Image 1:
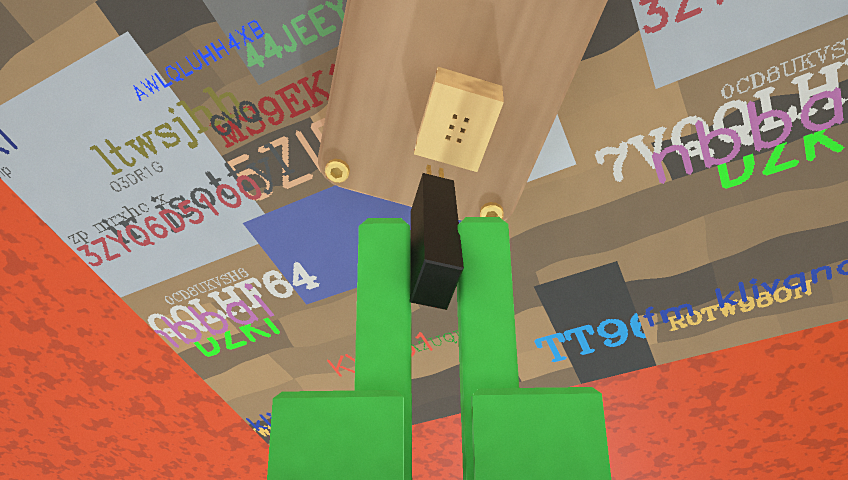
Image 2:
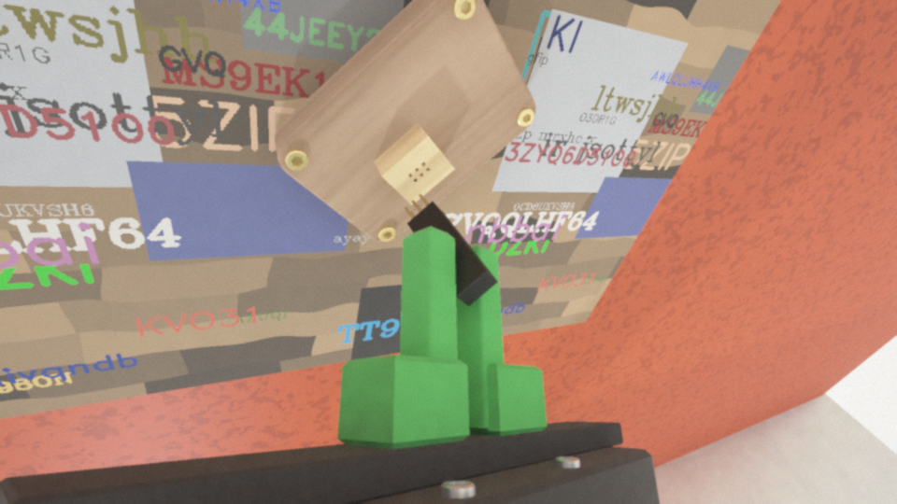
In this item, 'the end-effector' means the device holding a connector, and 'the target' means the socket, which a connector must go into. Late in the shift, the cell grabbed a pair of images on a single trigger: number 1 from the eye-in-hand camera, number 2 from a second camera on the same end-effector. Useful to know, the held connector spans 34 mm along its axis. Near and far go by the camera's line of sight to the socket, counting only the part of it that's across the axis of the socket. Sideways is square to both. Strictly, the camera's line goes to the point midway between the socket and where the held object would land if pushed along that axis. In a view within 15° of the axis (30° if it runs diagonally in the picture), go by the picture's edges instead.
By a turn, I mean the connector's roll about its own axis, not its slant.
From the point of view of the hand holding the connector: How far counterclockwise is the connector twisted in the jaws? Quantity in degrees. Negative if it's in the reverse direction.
-16
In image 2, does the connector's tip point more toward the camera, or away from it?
Away
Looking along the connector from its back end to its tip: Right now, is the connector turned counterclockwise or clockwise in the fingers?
Clockwise
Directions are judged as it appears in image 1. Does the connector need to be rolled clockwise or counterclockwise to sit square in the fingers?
Counterclockwise
